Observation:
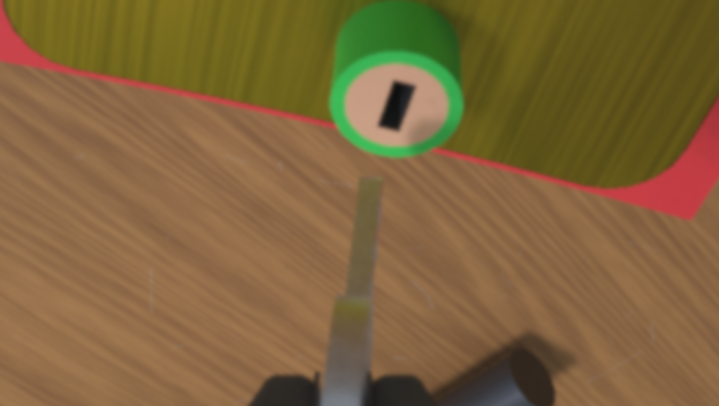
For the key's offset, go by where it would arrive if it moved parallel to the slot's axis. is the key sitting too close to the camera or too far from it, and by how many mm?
too far from the camera, 3.6 mm
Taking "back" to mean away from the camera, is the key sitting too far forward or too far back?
too far back
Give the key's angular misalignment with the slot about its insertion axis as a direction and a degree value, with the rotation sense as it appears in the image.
anticlockwise 14 deg
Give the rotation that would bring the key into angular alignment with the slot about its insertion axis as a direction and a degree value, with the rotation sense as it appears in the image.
clockwise 14 deg
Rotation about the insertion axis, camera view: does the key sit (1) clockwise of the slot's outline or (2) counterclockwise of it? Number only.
2
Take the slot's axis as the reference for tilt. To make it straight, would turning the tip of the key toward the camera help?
No
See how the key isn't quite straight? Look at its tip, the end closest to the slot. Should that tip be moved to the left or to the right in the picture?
Left
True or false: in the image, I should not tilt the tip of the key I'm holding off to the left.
False
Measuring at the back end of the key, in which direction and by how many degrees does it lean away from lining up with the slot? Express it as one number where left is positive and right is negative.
+2°
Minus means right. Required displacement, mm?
-2.7 mm
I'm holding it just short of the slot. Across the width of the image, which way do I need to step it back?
To the right.
